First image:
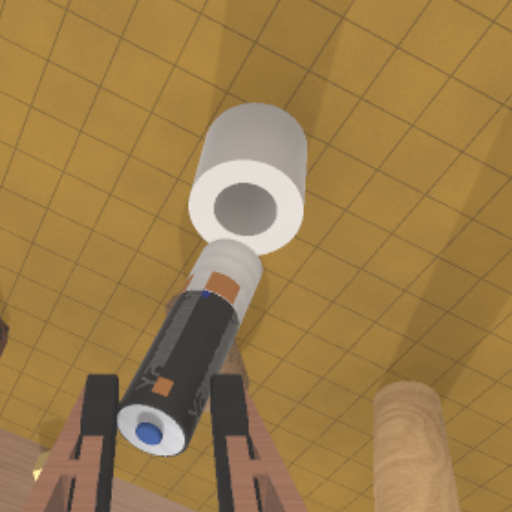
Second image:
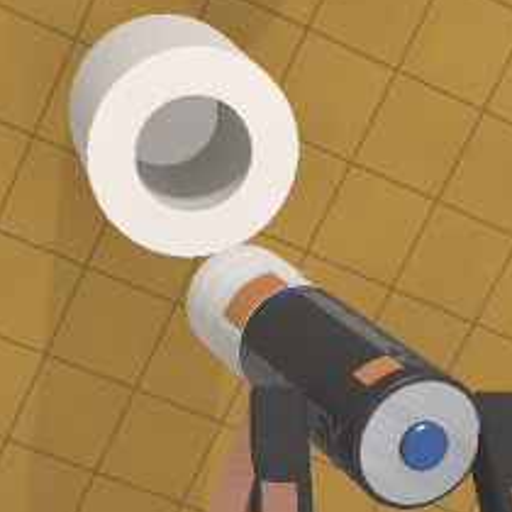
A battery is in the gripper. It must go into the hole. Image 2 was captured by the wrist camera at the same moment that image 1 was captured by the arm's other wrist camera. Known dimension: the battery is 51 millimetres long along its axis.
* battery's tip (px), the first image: (231,263)
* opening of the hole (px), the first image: (245,210)
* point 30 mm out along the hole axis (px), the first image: (233,279)
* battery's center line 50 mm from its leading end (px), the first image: (150,431)
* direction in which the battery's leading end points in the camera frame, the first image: [0.35, -0.60, 0.72]
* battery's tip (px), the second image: (239,299)
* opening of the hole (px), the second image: (193,153)
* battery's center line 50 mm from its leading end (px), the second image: (420,443)
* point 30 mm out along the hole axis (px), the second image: (229,205)
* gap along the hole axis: 37 mm
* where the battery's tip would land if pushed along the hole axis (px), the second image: (194,222)
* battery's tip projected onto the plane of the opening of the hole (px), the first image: (246,177)

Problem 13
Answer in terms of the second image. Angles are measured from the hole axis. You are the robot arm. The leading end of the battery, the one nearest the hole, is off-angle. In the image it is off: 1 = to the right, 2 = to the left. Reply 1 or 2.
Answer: 2

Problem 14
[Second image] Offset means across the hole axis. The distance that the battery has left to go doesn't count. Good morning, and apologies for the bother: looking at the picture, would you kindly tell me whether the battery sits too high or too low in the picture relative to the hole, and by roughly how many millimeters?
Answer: Too low, by 10 mm

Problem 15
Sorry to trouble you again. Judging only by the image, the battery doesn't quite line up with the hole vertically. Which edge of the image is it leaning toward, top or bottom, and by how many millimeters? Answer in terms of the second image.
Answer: Bottom, 10 mm
